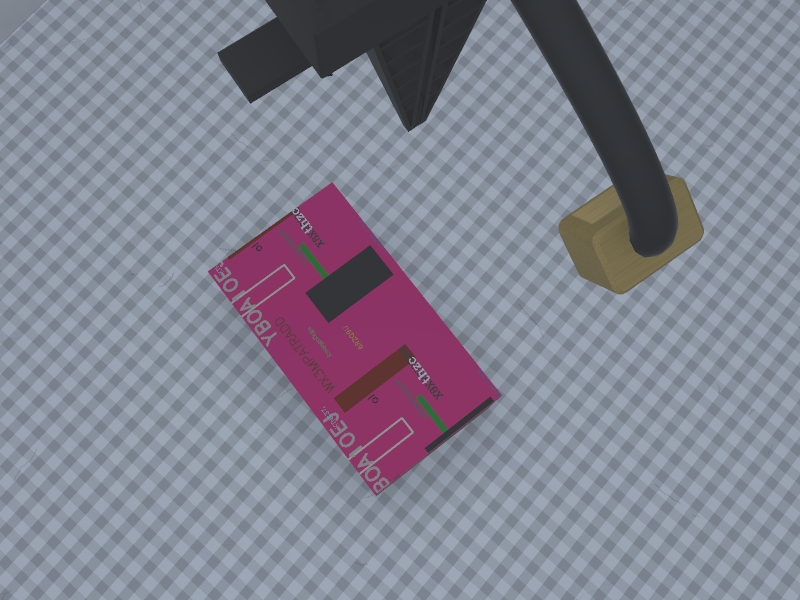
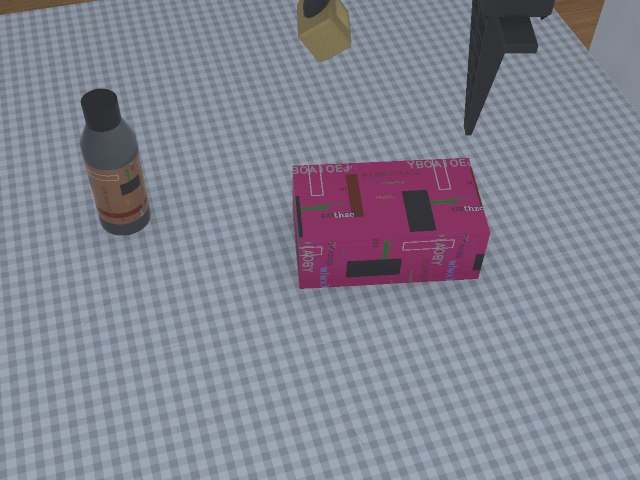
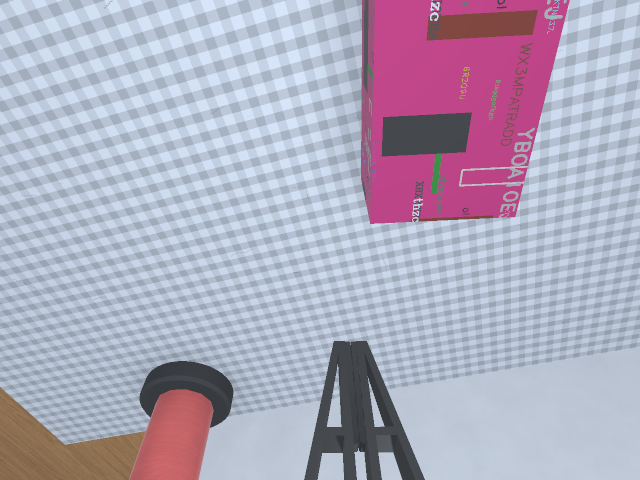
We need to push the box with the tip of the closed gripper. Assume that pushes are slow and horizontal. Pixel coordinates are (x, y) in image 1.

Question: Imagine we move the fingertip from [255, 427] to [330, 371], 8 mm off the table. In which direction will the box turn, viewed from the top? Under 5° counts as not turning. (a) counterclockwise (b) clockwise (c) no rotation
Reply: c
